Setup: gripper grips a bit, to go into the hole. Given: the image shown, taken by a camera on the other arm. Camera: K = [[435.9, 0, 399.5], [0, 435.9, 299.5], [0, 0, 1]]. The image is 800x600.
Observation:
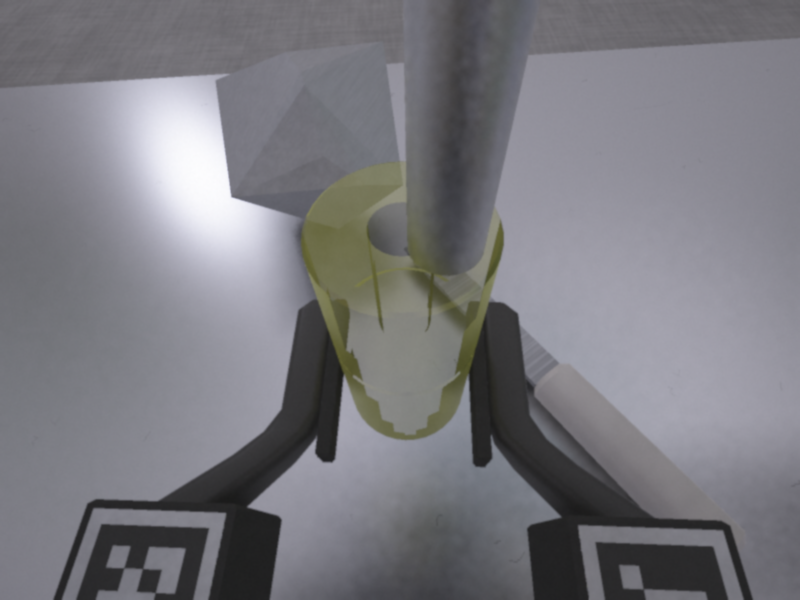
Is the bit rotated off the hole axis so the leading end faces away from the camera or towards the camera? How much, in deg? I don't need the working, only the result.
0 degrees
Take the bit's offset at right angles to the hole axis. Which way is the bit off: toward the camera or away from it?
Toward the camera, 4.0 mm.
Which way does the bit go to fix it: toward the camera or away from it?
Away from the camera, 4.0 mm.
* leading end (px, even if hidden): (445, 248)
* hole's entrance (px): (401, 228)
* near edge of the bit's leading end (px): (445, 273)
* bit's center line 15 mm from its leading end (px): (461, 84)
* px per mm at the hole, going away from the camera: 8.0
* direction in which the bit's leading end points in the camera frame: [0.03, 0.52, 0.85]
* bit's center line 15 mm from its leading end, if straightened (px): (461, 84)
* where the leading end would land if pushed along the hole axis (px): (444, 262)
